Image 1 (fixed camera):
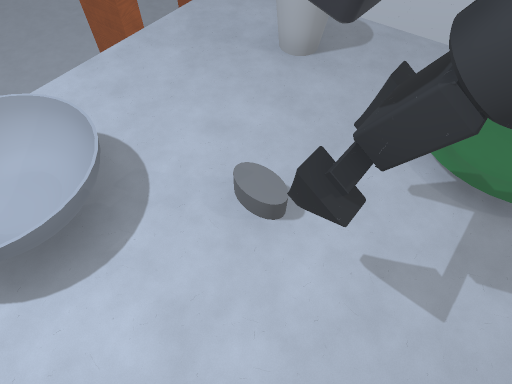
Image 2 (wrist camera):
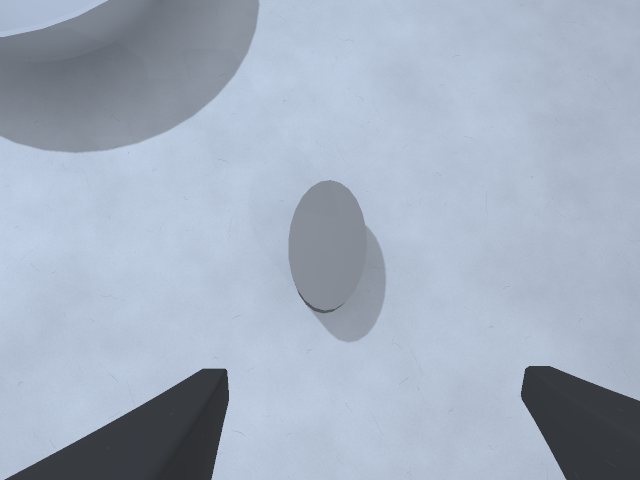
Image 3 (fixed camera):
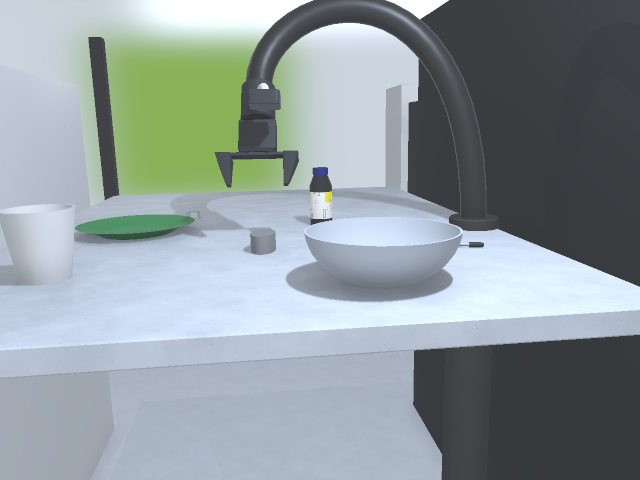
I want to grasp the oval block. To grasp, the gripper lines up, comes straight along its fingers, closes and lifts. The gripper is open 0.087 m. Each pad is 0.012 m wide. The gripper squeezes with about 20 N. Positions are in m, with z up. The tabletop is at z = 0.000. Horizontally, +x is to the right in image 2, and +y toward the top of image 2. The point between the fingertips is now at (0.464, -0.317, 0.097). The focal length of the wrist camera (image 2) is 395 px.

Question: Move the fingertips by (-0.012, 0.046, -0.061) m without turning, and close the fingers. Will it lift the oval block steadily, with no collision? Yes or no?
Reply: No
